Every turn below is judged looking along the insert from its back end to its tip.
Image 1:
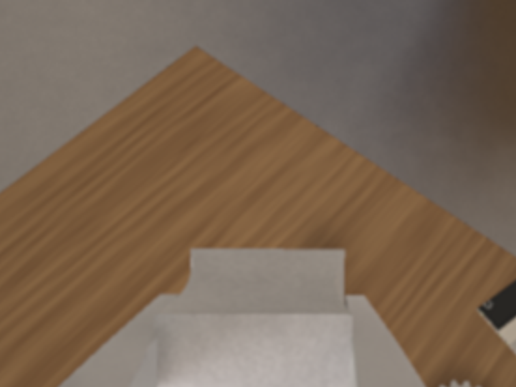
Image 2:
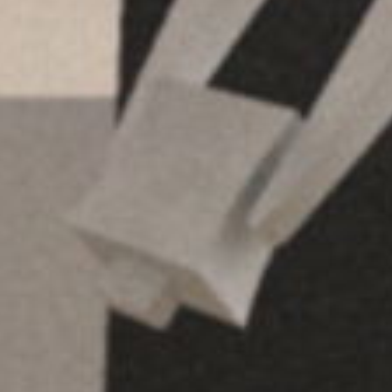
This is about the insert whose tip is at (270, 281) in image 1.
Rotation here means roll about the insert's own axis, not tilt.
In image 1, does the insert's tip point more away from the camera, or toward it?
away

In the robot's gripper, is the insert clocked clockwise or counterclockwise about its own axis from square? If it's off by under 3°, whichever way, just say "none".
none
